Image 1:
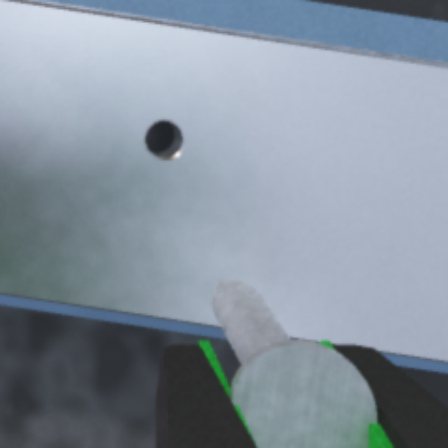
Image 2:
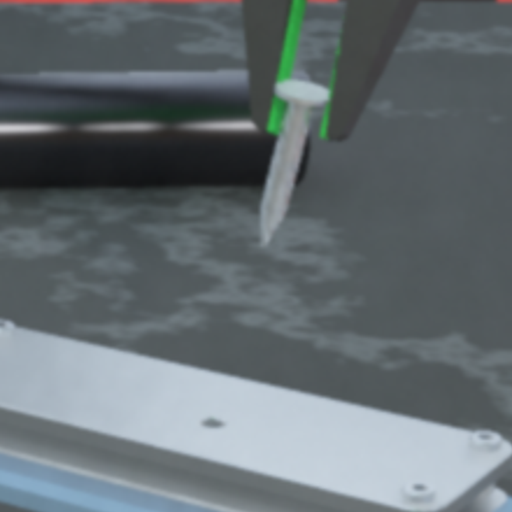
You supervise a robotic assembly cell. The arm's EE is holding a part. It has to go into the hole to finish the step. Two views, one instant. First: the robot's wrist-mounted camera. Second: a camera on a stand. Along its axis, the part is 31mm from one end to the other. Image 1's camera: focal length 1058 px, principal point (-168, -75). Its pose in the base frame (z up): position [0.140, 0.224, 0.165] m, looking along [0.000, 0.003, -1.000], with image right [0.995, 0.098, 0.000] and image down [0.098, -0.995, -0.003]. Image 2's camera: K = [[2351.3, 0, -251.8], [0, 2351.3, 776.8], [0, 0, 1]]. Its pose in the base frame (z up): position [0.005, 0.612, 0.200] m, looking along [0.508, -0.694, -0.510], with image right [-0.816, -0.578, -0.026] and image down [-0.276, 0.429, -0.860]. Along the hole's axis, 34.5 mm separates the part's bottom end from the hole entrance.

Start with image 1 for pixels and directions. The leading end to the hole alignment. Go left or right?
right
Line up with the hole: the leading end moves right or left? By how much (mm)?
5 mm right
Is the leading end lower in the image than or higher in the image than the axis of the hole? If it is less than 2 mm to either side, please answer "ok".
lower
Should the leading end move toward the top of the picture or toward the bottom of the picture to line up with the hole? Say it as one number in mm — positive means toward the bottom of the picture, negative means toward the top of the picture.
-8
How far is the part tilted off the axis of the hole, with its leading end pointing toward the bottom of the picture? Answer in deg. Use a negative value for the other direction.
+0.1
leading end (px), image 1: (223, 281)
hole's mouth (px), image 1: (164, 139)
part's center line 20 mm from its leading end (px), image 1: (268, 356)
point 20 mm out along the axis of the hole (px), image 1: (217, 173)
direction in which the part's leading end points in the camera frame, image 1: [0.17, 0.01, 0.99]
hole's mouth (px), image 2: (212, 422)
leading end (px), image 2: (263, 246)
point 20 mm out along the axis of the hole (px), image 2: (220, 327)
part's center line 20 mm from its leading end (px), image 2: (289, 147)
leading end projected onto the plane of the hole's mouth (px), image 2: (249, 412)
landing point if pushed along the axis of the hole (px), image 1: (130, 198)
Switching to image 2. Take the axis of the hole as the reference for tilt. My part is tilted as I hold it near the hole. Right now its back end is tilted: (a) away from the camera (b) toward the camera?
b
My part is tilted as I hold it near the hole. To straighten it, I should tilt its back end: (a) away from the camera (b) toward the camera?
a
